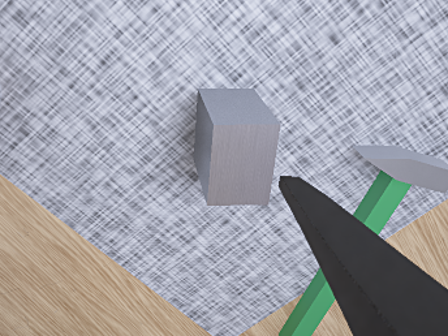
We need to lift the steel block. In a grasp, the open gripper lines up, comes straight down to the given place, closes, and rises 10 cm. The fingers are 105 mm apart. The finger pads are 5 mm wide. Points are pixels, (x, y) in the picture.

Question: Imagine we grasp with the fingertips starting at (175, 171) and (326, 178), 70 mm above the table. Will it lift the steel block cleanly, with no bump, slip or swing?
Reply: No
